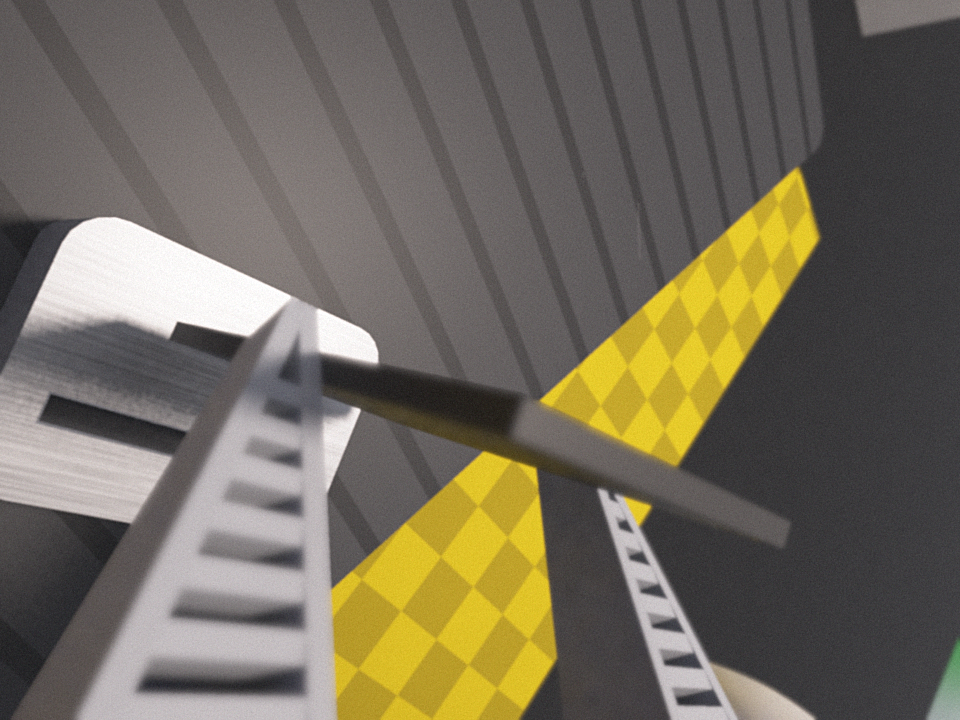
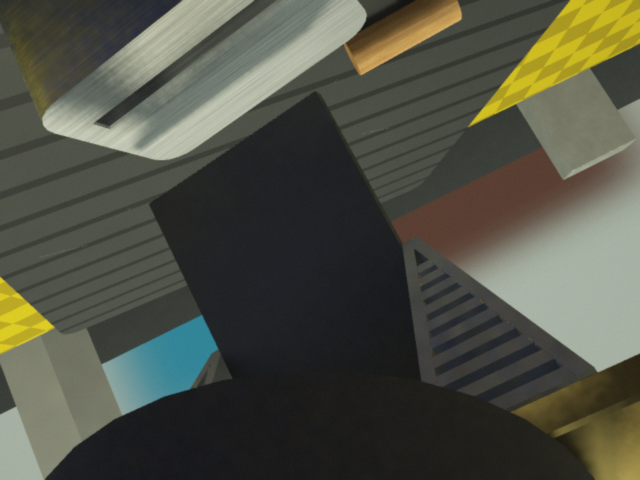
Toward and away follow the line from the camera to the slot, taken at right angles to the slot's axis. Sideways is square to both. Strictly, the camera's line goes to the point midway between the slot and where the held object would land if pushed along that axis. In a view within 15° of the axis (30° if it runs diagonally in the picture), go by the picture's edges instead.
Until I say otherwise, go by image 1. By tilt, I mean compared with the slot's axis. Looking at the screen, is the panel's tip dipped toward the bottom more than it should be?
Yes
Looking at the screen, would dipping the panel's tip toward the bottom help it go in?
No
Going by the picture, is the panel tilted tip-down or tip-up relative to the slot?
tip-down
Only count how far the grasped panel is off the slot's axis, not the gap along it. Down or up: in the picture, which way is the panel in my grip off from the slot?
up
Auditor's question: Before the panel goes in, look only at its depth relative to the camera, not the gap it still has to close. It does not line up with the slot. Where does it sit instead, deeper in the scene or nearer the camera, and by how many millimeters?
Deeper in the scene, 4.4 mm
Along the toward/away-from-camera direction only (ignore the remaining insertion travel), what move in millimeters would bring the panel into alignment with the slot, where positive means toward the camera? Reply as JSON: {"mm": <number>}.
{"mm": 4.4}
